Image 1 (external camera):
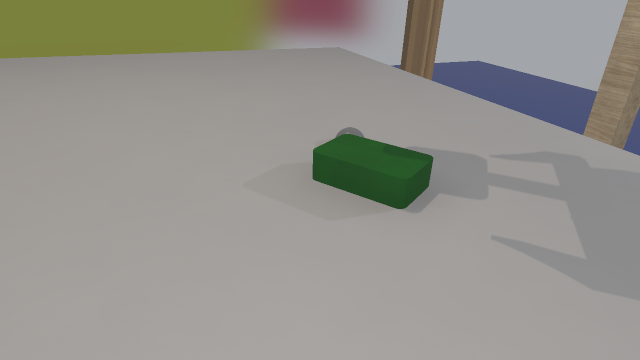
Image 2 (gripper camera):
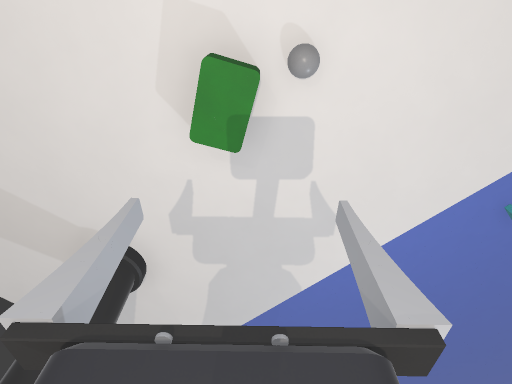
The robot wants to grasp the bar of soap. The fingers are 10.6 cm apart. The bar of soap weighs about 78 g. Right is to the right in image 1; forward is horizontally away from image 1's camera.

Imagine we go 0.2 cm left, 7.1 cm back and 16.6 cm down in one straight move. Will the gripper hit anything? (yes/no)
yes
